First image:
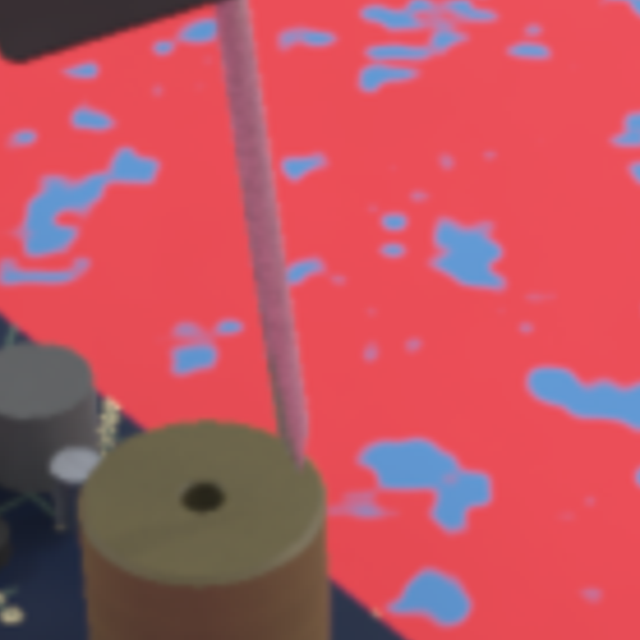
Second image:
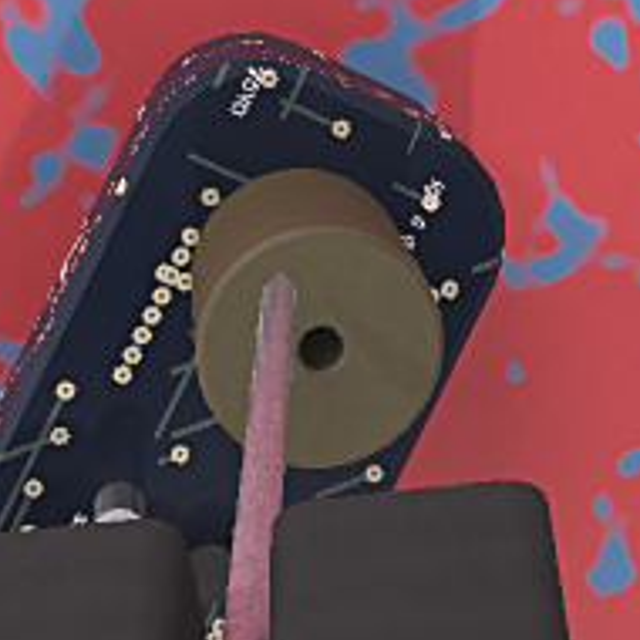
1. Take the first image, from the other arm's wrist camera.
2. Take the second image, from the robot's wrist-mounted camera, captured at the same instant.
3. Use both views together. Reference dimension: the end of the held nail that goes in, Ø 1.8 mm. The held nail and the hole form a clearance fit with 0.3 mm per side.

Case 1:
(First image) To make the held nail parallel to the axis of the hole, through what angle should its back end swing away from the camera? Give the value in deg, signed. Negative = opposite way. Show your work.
If it were straight, the held nail would be seen about 49° from end-on
It's seen about 59° from end-on
Its back end leans 59 - 49 = 10° away from the camera, so its leading end points towards the camera
=> -10
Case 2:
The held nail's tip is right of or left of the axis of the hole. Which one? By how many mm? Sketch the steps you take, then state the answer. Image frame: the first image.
Leading end at (299, 469), hole at (202, 495)
Gap along the axis ≈ 1.6 mm
Pushed straight in, it lands at (299, 492)
Its miss has a component of 96.6 px right
Scale that way ≈ 17.99 px/mm
Offset = 96.6 / 17.99 = 5.4 mm
=> Right, 5.4 mm
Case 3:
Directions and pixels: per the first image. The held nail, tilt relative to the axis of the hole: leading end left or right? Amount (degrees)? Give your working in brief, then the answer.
Leading end at (299, 469)
20 mm back along its center line: (251, 142)
If it were straight, that would be at (293, 172)
The difference has a component of 40.6 px left
At about 19.58 px/mm, that's 40.6 / 19.58 = 2.1 mm
Its back end leans asin(2.1 / 20) = 6° that way, so its leading end points right
=> Right, 6°
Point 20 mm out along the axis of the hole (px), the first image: (188, 201)
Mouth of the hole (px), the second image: (321, 349)
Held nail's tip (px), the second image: (281, 273)
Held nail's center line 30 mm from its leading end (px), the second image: (250, 606)
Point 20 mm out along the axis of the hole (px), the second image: (362, 483)
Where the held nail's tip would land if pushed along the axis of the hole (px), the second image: (279, 265)
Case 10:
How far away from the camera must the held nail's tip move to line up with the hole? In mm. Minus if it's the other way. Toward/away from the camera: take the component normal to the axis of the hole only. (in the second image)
5.3
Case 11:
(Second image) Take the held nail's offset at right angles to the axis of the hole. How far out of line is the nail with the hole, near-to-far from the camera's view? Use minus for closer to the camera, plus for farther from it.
-5.3 mm
